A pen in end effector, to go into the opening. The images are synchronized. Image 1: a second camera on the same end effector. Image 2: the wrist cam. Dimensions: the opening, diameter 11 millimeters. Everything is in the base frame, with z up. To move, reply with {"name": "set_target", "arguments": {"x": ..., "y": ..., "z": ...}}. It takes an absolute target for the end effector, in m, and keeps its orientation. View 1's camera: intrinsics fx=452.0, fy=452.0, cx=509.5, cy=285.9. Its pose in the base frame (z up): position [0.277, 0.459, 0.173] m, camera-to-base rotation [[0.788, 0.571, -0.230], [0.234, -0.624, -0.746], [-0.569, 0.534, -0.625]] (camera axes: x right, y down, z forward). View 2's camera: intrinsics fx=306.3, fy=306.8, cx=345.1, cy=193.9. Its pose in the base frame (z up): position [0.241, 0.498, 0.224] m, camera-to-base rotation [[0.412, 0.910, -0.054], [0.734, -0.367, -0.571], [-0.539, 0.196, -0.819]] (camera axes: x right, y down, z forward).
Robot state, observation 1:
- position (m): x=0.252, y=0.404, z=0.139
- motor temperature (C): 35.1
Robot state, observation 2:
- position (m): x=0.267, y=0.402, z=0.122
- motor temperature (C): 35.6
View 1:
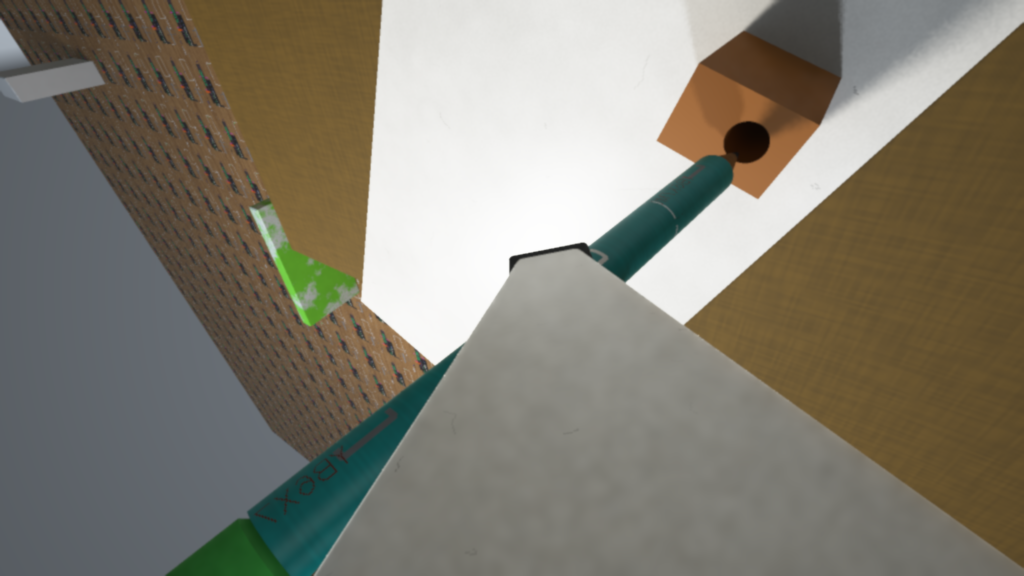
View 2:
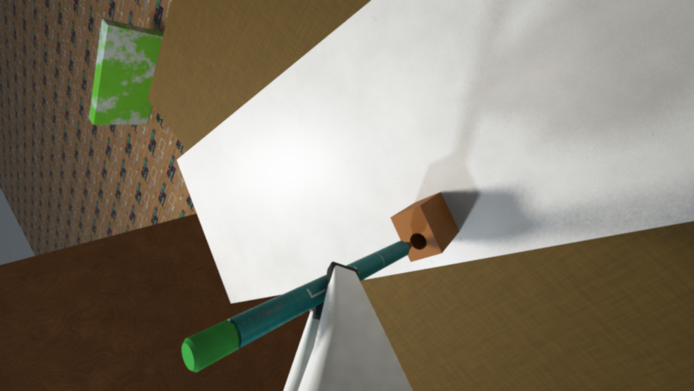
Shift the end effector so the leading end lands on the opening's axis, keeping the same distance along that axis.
{"name": "set_target", "arguments": {"x": 0.267, "y": 0.405, "z": 0.122}}
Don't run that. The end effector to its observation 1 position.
{"name": "set_target", "arguments": {"x": 0.252, "y": 0.404, "z": 0.139}}
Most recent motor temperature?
35.6 C
